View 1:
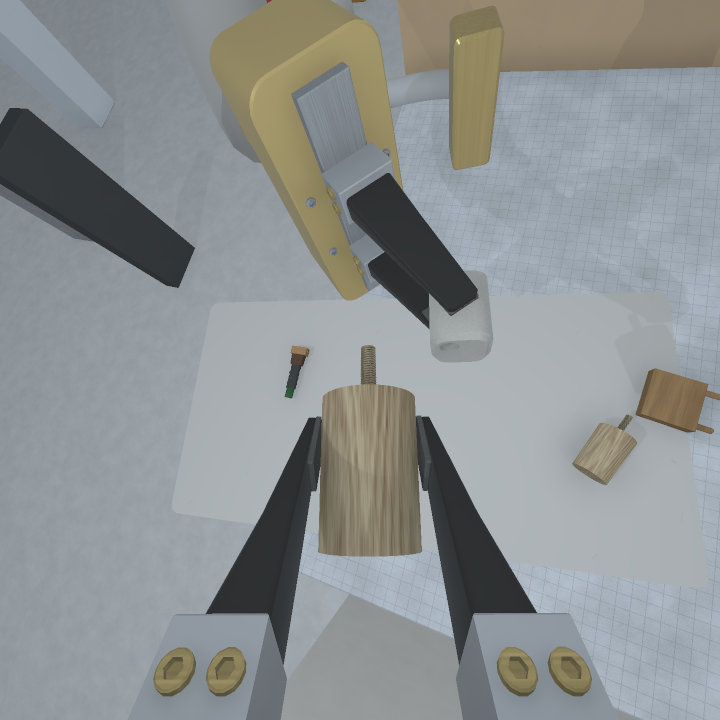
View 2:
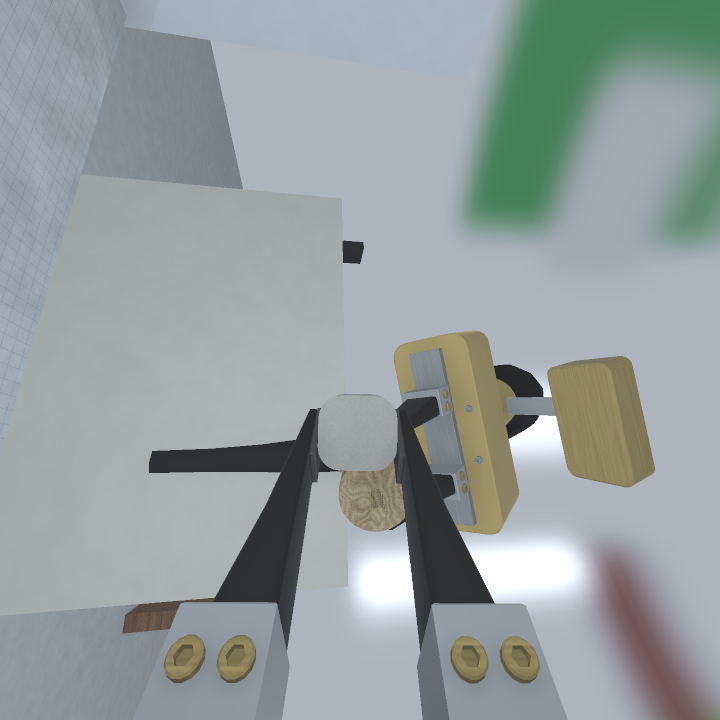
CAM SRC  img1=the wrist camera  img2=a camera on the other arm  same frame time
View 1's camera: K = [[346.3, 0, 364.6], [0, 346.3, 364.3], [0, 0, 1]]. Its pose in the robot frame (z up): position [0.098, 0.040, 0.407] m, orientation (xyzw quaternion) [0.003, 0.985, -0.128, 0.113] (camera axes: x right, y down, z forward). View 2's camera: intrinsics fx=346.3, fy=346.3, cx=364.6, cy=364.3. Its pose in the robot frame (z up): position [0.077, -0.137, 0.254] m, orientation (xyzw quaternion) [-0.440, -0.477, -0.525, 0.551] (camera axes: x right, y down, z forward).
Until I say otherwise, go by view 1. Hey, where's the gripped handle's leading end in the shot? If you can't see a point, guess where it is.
(368, 347)
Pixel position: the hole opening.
(449, 347)
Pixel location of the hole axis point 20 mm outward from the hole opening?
(451, 397)
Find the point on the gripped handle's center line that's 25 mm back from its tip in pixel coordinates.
(368, 409)
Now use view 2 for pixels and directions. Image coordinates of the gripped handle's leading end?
(378, 514)
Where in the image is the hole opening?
(369, 434)
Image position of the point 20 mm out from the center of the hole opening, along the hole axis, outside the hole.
(368, 428)
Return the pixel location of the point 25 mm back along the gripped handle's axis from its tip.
(375, 491)
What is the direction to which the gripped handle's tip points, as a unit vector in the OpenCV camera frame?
[0.02, 0.00, -1.00]
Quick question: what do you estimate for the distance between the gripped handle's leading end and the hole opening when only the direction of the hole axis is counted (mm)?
0.3
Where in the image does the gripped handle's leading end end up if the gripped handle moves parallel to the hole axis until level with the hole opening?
(378, 514)
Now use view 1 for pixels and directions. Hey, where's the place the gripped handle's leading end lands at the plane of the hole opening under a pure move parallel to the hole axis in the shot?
(368, 347)
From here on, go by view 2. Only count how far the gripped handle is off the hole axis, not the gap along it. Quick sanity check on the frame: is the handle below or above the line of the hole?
Below
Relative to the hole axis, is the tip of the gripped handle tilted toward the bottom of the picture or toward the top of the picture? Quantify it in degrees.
3° down
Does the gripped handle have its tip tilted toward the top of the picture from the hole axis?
No
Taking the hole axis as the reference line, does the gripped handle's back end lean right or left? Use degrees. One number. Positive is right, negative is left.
0
